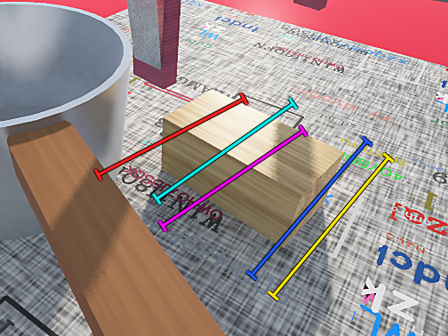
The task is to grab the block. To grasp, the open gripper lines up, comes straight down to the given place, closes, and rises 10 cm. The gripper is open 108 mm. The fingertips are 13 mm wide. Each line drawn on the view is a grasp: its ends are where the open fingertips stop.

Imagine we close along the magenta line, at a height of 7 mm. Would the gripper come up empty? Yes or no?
No
